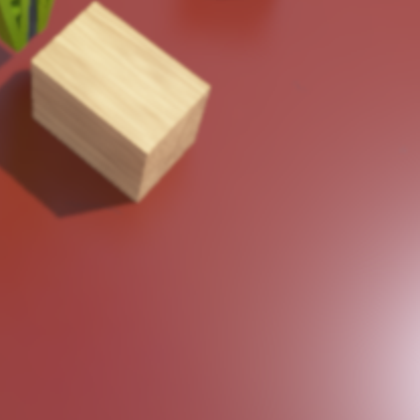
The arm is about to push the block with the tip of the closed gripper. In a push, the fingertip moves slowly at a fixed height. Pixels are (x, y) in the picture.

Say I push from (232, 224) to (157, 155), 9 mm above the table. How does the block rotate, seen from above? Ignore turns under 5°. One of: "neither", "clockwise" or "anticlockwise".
neither
